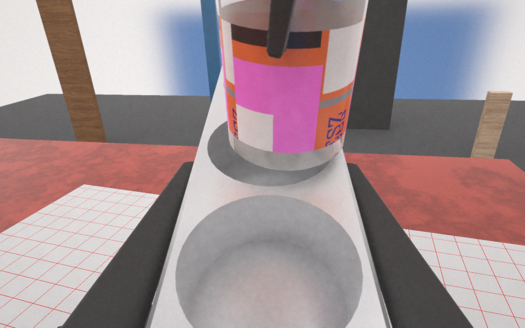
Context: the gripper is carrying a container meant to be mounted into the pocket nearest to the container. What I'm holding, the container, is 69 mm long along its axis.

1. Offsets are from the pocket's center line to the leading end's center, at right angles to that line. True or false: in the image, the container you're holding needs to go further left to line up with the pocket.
True
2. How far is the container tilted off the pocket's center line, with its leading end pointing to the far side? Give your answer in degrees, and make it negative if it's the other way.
-3
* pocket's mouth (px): (270, 142)
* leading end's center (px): (285, 138)
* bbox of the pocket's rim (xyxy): [207, 110, 333, 186]
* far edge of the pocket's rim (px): (272, 110)
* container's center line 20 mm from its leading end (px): (287, 99)
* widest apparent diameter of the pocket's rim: 126 px
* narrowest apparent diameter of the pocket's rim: 75 px
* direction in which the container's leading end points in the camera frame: [0.00, 0.79, 0.62]
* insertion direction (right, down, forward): [0.00, 0.76, 0.65]
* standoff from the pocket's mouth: 2.9 mm
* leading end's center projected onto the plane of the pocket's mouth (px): (285, 143)
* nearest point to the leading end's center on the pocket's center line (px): (270, 137)
